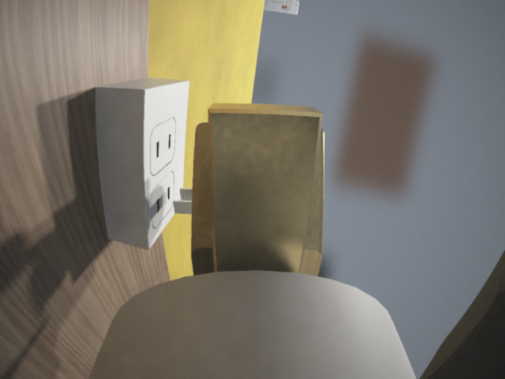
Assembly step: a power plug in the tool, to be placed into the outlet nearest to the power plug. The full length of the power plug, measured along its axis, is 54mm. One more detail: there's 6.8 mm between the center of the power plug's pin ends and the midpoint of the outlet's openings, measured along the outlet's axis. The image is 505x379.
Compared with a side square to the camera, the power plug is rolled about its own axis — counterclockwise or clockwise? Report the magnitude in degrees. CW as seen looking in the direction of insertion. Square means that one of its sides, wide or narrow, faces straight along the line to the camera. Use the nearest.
29° counterclockwise
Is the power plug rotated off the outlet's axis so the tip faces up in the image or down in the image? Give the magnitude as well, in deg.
9° down
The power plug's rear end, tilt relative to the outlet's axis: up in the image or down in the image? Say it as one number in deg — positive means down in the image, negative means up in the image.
-9
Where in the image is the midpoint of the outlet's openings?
(163, 199)
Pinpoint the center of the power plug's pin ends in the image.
(177, 200)
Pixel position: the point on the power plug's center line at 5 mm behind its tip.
(187, 200)
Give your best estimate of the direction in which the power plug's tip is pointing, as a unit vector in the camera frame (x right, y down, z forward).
[-1.00, -0.03, -0.01]
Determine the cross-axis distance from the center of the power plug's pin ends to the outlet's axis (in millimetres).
0.9
